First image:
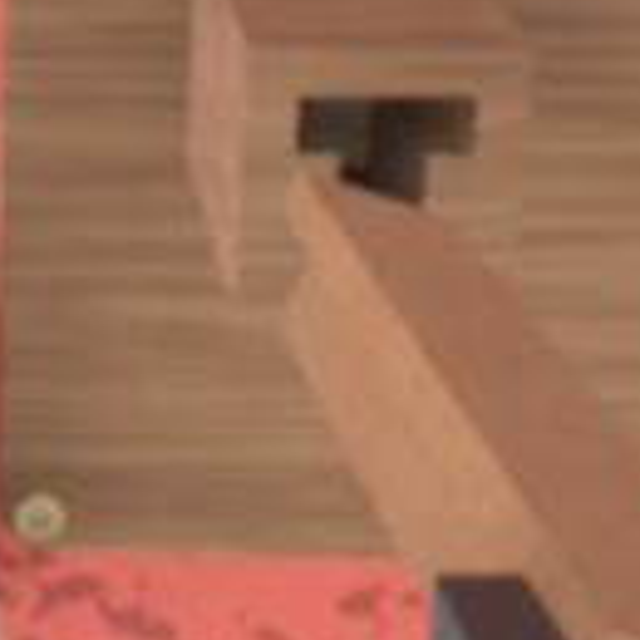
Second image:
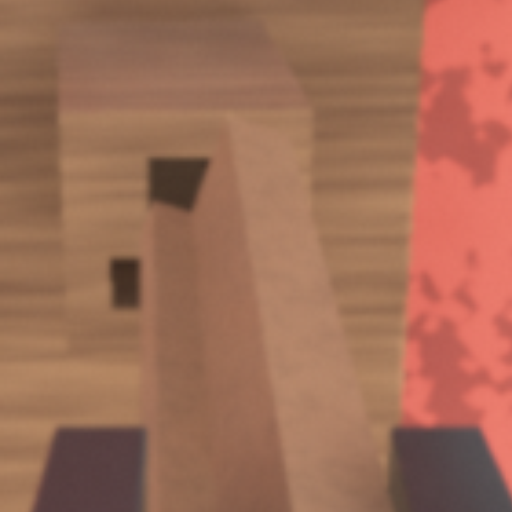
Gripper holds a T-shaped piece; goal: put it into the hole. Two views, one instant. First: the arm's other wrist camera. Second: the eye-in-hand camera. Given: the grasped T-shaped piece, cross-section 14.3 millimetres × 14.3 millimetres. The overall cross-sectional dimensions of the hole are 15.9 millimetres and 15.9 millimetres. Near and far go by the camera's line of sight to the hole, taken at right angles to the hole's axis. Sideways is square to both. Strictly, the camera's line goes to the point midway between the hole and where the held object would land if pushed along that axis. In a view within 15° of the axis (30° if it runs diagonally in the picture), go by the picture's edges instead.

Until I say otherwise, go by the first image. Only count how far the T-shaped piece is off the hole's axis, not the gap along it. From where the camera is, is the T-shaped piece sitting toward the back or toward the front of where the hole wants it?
back

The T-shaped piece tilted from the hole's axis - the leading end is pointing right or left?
left

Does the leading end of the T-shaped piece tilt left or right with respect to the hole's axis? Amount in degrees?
left, 3 degrees

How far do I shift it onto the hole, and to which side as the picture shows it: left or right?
6 mm to the right

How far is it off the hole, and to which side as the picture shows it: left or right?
6 mm to the left

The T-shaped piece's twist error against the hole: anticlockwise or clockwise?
The twist error is clockwise.

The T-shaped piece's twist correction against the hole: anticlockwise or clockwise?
The twist correction is anticlockwise.
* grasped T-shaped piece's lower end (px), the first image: (343, 266)
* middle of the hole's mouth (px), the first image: (381, 180)
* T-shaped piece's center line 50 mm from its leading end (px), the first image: (501, 511)
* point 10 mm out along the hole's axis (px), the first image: (402, 217)
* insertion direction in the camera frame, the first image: [0.07, -0.33, 0.94]
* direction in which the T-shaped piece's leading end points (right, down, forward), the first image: [0.02, -0.31, 0.95]
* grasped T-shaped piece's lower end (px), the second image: (233, 193)
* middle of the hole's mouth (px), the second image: (187, 233)
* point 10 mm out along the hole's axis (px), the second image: (194, 265)
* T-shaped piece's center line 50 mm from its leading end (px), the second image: (265, 406)
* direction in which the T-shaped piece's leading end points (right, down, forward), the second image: [-0.03, -0.47, 0.88]
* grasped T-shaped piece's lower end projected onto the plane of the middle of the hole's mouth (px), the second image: (226, 175)
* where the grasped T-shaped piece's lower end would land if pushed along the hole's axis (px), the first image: (331, 241)
